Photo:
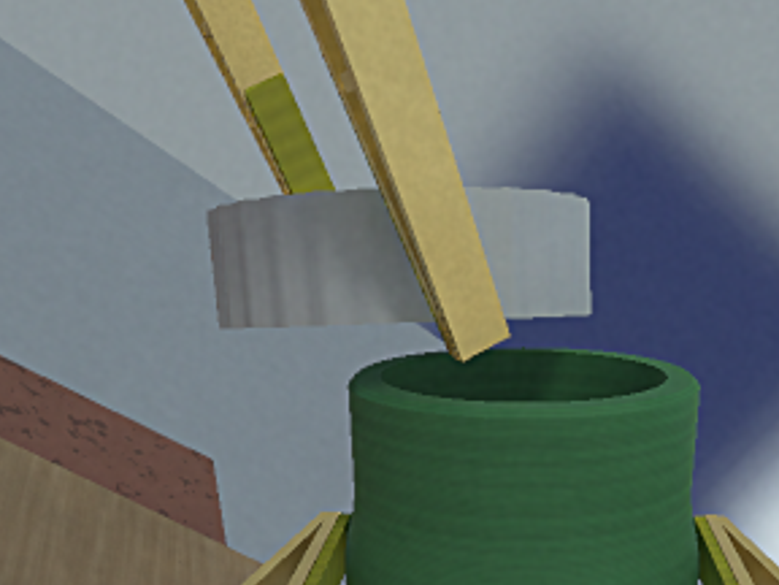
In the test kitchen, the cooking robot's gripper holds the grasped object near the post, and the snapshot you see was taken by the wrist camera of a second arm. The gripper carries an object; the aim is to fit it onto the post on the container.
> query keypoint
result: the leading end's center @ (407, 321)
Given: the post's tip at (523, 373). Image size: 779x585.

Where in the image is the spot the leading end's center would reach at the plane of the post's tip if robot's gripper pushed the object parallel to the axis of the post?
(408, 361)

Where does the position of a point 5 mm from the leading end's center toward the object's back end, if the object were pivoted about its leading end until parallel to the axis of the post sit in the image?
(405, 282)

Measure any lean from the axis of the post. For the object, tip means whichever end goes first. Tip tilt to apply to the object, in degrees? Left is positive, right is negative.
+2°

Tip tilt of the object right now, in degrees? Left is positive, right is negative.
-2°

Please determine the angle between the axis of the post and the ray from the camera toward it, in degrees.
80°

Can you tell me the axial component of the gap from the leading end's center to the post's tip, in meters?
0.0053 m

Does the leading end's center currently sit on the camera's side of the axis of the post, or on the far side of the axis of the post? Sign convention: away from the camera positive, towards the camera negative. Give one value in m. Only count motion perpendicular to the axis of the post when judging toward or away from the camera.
0.0092

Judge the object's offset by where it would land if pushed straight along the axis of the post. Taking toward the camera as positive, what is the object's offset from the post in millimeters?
-9.2 mm

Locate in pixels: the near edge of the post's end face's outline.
(534, 408)

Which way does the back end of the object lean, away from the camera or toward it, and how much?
Away from the camera, 7 degrees.
